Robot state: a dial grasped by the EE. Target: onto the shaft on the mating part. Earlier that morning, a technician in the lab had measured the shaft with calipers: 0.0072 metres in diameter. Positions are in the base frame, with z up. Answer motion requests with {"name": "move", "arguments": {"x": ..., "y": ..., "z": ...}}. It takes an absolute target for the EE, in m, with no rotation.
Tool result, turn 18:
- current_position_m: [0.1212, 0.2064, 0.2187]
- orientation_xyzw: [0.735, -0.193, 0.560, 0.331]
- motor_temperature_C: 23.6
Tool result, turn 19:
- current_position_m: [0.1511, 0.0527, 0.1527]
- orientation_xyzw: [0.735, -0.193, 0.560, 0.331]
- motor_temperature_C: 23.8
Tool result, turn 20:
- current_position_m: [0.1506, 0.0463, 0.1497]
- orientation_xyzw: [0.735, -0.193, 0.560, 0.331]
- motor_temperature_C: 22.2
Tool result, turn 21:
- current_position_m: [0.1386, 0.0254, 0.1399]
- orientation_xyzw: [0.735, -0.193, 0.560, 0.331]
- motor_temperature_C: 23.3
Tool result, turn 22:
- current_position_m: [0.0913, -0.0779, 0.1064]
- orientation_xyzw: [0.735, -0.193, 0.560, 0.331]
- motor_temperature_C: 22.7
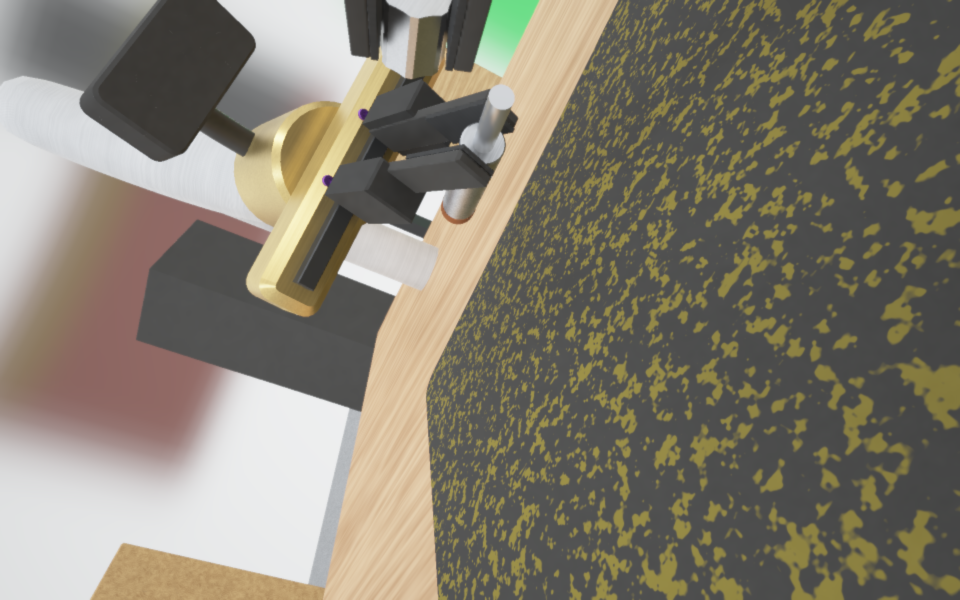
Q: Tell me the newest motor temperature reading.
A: 22.7 C
